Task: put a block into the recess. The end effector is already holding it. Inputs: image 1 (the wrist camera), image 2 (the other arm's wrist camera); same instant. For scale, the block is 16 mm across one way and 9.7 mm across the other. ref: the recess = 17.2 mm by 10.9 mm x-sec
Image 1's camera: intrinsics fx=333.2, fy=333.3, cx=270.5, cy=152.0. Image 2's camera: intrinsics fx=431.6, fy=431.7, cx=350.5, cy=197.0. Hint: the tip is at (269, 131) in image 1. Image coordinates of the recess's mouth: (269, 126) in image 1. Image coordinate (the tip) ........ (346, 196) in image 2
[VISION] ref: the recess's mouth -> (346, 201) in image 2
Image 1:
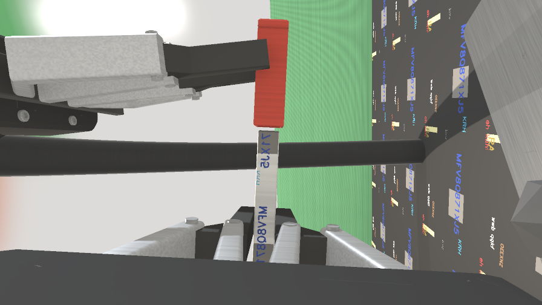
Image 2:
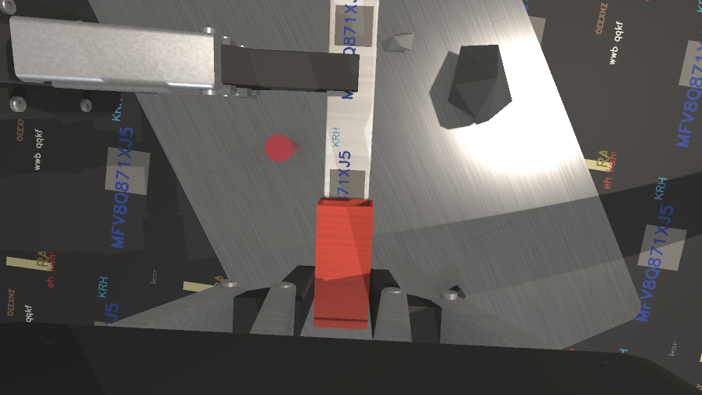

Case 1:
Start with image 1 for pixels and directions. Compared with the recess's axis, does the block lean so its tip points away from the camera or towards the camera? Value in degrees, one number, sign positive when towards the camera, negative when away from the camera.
0
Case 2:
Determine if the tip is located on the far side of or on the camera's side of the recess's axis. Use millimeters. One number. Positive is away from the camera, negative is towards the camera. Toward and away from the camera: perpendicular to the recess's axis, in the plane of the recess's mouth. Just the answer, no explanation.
0.0
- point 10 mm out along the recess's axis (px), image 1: (268, 148)
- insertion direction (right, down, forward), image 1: [0.05, -1.00, -0.04]
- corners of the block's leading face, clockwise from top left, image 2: (326, 193), (366, 195), (366, 199), (325, 197)
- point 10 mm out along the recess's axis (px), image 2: (347, 174)
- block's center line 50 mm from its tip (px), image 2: (352, 51)
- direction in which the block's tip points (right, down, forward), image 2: [-0.04, 0.98, 0.20]
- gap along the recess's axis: 2.0 mm
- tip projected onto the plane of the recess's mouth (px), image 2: (346, 201)
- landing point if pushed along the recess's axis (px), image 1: (269, 126)
